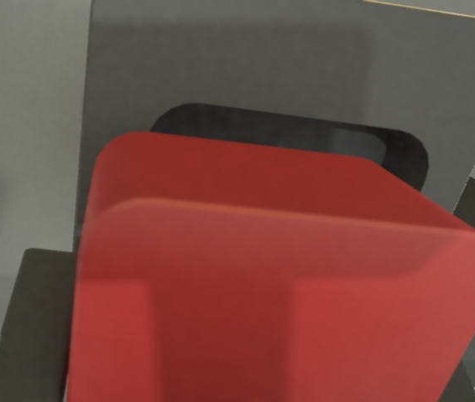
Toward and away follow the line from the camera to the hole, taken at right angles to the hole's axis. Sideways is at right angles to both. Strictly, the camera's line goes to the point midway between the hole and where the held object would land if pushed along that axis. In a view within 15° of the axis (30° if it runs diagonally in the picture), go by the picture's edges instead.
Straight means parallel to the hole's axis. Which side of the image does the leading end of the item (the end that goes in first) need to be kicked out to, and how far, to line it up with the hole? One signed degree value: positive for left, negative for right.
-2°

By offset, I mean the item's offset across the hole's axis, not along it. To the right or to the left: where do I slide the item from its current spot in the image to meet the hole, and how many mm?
To the right, 8.0 mm

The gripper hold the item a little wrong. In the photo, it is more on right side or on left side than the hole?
Left side
